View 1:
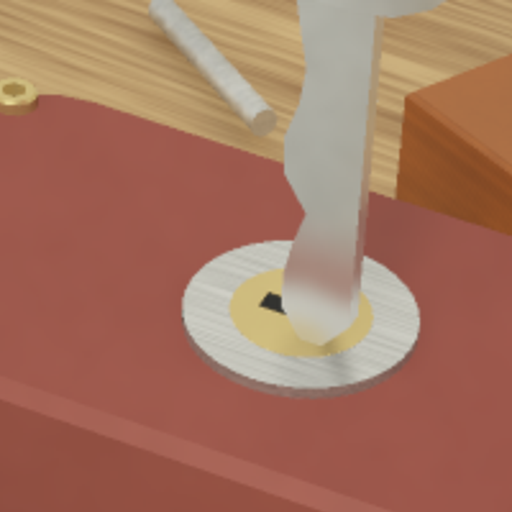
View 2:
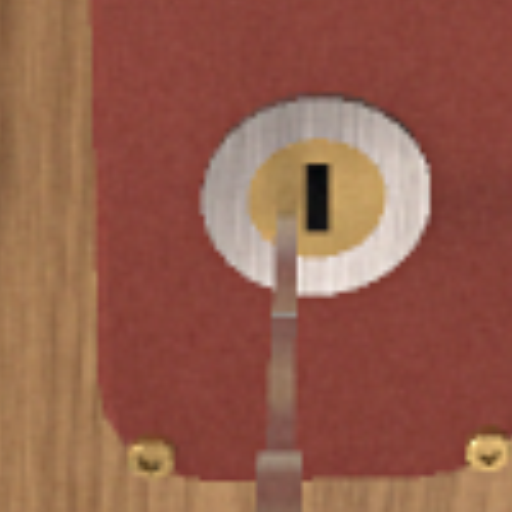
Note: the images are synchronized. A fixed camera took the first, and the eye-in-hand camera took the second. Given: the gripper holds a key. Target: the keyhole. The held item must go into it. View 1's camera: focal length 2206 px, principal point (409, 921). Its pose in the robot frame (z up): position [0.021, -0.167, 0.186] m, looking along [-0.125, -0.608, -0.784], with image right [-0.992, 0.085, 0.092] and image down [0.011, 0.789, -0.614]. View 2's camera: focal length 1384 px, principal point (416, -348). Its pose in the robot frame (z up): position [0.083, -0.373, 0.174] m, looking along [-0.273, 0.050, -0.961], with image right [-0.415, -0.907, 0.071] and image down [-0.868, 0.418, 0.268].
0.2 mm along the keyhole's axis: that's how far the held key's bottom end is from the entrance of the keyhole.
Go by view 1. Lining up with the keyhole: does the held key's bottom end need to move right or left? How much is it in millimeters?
left, 1 mm
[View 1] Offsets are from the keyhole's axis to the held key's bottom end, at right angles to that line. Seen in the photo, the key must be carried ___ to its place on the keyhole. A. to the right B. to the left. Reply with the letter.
B
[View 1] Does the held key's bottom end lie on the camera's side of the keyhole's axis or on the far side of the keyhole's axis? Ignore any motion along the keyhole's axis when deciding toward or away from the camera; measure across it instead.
camera's side
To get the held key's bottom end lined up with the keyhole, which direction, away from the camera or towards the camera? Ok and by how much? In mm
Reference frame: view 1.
away, 4 mm
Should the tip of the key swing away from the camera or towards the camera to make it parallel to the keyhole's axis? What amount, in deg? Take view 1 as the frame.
0°
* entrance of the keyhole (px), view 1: (301, 311)
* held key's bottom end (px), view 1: (314, 336)
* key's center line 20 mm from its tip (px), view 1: (328, 141)
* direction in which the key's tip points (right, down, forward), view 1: [-0.09, 0.61, 0.78]
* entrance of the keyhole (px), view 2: (317, 199)
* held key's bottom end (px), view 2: (286, 223)
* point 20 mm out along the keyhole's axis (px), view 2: (317, 356)
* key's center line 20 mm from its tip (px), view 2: (281, 384)
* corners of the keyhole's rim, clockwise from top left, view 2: (305, 164), (331, 164), (329, 233), (303, 233)
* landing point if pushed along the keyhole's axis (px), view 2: (286, 222)
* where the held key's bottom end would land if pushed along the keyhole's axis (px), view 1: (314, 337)
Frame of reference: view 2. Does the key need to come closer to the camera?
Yes.
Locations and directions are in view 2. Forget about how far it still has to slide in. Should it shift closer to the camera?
Yes
